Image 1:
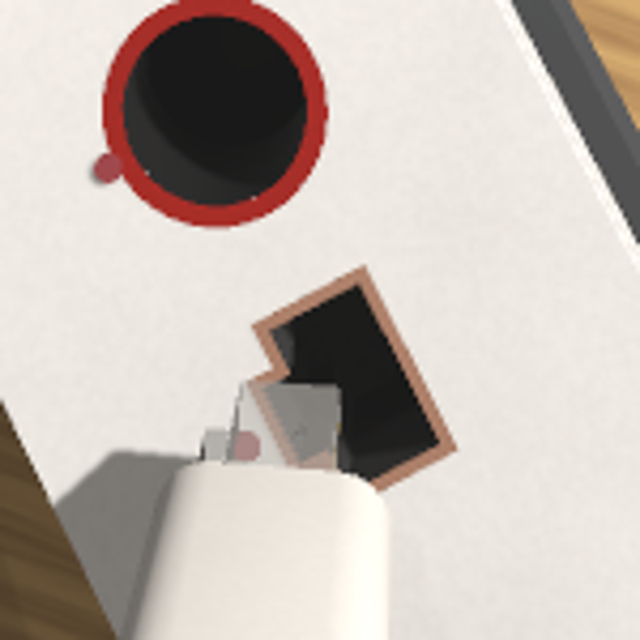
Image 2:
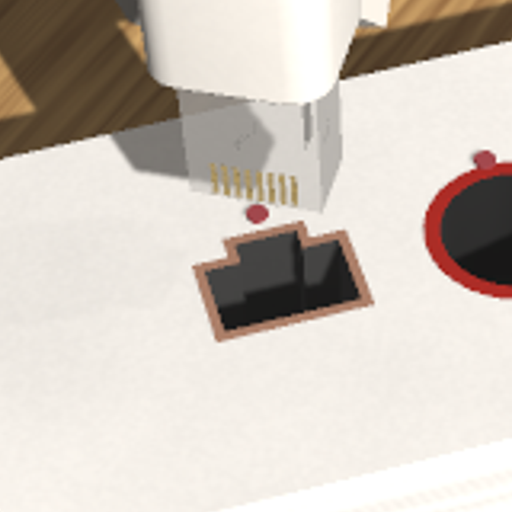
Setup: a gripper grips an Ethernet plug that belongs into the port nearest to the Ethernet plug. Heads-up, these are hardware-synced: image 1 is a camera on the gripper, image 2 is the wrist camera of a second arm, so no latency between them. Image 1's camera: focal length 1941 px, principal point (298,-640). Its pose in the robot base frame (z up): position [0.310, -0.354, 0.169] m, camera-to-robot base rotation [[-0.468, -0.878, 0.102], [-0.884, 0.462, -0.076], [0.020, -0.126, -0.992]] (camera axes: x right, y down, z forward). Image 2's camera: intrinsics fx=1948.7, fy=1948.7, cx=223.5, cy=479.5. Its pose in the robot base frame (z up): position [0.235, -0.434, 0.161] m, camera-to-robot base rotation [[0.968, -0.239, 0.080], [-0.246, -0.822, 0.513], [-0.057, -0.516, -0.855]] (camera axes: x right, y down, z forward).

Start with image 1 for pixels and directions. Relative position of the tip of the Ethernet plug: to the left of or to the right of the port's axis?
left
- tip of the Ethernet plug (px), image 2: (267,176)
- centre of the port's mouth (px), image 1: (354,386)
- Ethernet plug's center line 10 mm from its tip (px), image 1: (275,551)
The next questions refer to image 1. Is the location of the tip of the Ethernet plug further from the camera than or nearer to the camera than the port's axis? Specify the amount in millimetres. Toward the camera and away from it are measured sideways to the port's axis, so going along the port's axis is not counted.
2.2 mm further
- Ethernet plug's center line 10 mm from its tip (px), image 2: (259,88)
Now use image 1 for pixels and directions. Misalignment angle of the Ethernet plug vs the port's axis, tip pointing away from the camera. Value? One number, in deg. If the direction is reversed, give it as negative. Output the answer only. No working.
-1
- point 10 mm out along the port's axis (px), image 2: (276,206)
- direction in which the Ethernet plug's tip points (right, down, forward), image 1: [0.06, 0.08, 0.99]
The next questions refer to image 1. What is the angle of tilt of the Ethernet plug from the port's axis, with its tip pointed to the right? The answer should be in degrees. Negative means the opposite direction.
1
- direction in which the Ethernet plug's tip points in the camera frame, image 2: [0.08, 0.59, 0.80]
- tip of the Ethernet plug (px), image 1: (286,472)
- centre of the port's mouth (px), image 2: (282,285)
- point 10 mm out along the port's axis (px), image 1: (351,452)
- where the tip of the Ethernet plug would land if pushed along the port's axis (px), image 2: (272,245)
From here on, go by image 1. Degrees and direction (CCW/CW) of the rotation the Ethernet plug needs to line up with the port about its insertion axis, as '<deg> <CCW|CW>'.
31 CCW
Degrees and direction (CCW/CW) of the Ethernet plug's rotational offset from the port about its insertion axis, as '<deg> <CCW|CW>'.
31 CW
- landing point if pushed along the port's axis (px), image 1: (292,413)
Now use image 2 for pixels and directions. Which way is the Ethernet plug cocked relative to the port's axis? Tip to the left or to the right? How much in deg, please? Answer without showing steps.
0 degrees
